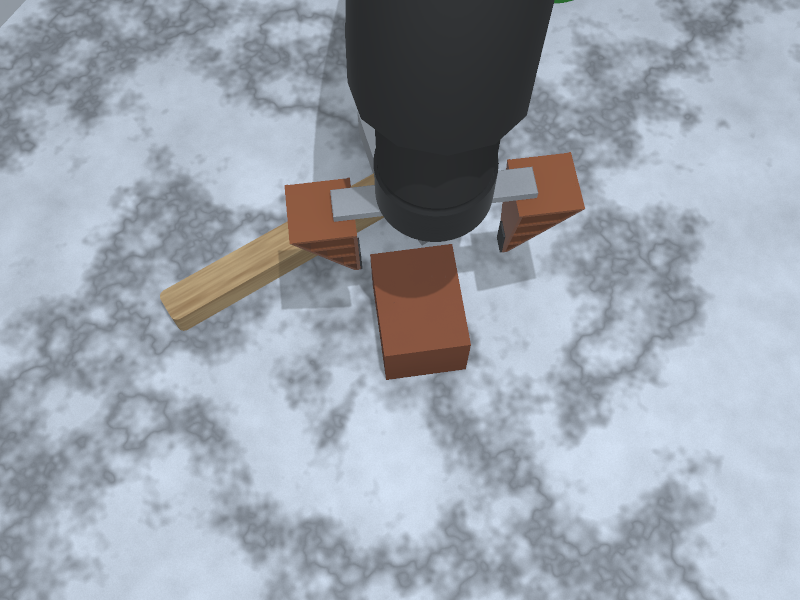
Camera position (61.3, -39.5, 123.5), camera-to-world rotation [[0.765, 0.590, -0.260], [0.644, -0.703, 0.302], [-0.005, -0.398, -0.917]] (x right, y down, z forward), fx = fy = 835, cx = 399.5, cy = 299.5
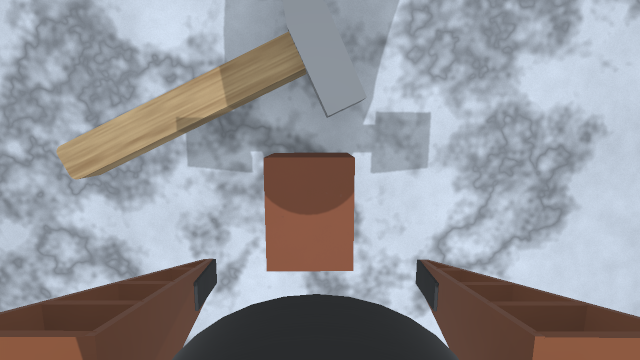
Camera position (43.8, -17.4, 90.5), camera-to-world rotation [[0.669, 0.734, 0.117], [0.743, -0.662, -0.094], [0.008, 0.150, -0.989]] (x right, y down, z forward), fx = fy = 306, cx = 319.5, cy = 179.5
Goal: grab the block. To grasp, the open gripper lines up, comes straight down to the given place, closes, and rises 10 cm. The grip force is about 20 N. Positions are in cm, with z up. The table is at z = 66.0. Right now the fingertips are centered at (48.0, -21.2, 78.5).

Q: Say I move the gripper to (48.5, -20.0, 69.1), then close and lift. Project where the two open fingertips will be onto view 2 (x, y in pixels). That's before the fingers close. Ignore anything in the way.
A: (276, 206) and (392, 207)

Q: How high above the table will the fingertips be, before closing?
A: 3.1 cm

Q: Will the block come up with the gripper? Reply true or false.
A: false

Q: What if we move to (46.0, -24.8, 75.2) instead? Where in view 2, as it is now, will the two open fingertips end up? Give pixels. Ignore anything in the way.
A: (161, 260) and (319, 261)

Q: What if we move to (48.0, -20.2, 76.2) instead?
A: (247, 236) and (417, 237)

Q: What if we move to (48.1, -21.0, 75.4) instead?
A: (240, 242) and (401, 243)

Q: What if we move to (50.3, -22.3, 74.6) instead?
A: (254, 280) and (404, 281)

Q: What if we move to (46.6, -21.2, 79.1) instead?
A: (186, 252) and (398, 253)

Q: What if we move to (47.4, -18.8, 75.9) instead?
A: (260, 208) and (429, 209)

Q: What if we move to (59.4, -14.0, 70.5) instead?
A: (444, 268) and (562, 268)
